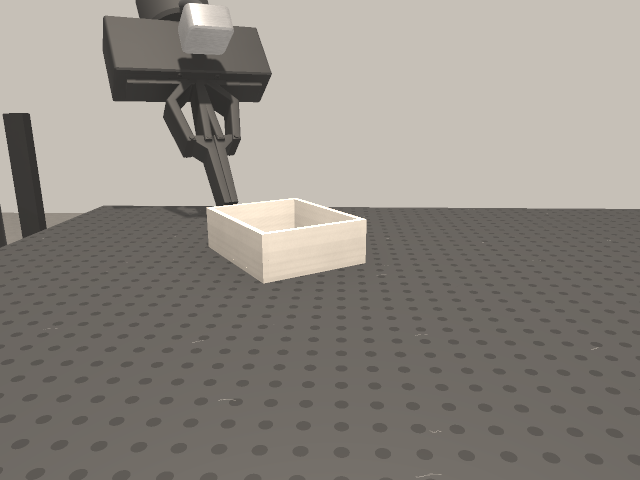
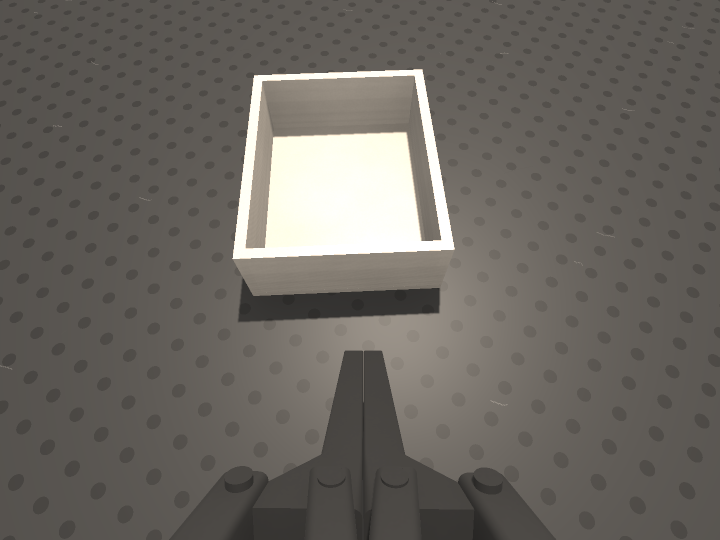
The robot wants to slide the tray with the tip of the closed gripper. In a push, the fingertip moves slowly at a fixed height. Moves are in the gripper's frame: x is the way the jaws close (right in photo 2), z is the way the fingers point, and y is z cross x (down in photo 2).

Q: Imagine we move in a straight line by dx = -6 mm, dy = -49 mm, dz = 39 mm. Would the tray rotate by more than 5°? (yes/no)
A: no
